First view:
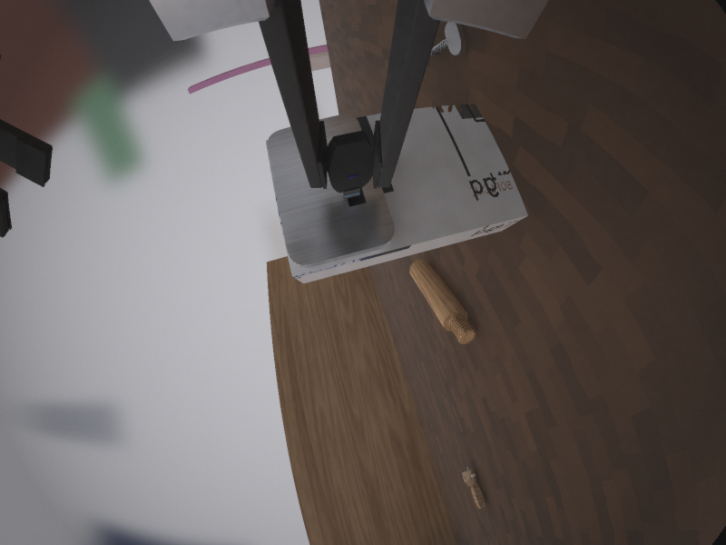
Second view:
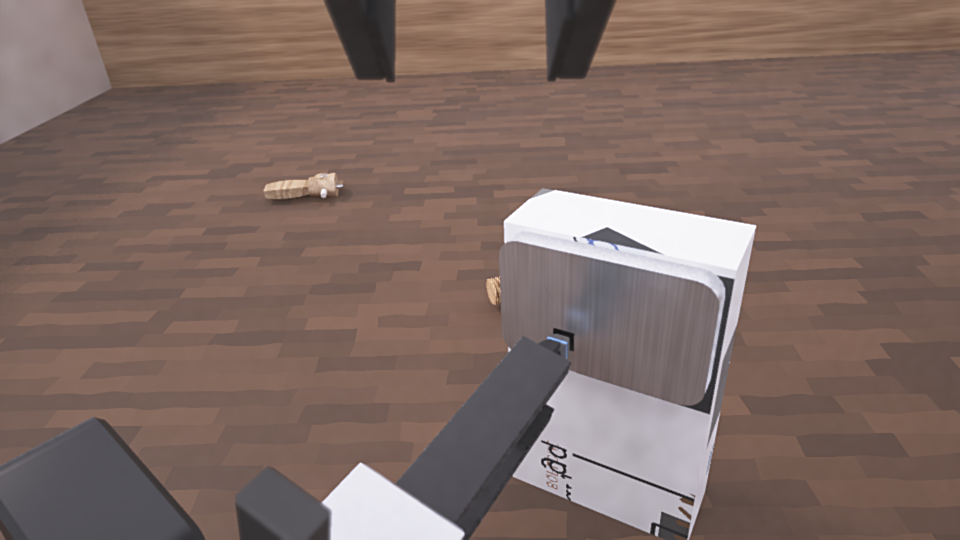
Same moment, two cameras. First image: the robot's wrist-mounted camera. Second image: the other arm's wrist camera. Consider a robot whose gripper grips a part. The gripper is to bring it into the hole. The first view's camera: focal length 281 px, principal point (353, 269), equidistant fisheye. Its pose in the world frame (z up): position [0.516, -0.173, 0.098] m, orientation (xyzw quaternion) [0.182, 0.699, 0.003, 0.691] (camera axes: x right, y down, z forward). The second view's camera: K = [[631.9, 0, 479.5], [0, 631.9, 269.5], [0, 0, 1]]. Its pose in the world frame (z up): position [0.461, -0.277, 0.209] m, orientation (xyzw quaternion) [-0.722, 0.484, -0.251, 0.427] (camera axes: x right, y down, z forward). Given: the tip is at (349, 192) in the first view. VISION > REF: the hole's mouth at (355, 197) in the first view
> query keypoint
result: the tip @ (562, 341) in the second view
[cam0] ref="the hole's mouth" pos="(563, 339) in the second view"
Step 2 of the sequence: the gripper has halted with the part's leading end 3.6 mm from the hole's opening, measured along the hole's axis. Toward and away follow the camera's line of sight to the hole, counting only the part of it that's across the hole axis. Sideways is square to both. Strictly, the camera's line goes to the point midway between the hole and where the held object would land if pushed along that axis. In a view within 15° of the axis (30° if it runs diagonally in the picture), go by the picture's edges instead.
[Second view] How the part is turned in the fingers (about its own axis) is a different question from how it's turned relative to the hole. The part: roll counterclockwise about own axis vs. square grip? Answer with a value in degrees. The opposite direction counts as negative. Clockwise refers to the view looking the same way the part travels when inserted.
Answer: 14

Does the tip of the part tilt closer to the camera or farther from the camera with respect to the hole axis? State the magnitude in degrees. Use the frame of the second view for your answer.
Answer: 1° closer

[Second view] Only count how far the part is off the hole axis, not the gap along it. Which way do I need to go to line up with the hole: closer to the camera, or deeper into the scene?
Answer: Deeper into the scene.

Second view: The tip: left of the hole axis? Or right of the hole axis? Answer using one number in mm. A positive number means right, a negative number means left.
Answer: 0.0

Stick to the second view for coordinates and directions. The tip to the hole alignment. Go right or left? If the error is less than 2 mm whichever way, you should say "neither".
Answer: neither
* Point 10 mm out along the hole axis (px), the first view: (356, 186)
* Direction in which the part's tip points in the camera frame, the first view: [-0.02, 0.15, 0.99]
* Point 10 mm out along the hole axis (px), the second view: (550, 357)
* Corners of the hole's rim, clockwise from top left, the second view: (553, 327), (574, 333), (573, 351), (553, 345)
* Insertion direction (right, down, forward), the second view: [0.50, -0.46, 0.73]
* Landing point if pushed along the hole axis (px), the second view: (567, 335)
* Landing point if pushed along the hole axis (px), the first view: (349, 195)
